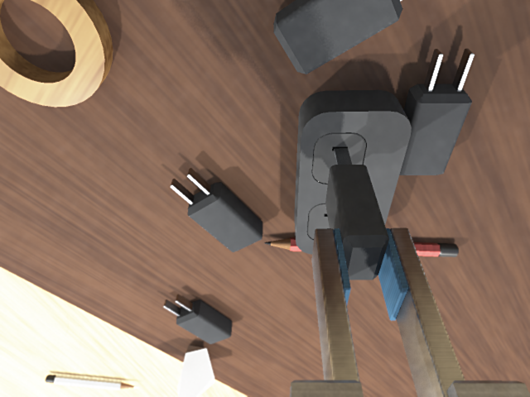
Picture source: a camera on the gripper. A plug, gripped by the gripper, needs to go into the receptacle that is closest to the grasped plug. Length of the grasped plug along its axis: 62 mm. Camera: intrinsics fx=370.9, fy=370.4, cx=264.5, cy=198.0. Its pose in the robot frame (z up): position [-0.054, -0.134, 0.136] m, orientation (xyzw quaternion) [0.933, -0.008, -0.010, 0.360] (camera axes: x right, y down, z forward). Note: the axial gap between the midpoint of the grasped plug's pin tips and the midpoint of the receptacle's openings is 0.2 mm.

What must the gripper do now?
It's lined up and straight, so slide it straight in.

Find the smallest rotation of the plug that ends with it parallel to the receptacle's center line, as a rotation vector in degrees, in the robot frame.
[0, 0, 0]

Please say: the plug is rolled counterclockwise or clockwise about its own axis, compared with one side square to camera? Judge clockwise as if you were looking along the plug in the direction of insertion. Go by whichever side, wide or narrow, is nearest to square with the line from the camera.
Clockwise

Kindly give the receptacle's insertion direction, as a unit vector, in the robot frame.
[0.00, 0.00, -1.00]

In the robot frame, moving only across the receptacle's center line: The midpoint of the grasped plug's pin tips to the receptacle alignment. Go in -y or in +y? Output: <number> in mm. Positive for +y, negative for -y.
0

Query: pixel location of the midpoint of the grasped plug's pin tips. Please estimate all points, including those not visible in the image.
[339, 160]

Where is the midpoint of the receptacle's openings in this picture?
[338, 159]

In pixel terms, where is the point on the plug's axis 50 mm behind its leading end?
[357, 238]

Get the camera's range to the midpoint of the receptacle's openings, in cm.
18.2 cm

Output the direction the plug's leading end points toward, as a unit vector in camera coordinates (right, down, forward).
[0.01, -0.67, 0.74]

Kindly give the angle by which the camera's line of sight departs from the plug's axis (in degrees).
38 degrees

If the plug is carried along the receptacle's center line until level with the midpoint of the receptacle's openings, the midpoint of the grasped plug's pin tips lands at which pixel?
[339, 159]

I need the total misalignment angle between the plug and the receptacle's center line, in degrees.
0 degrees
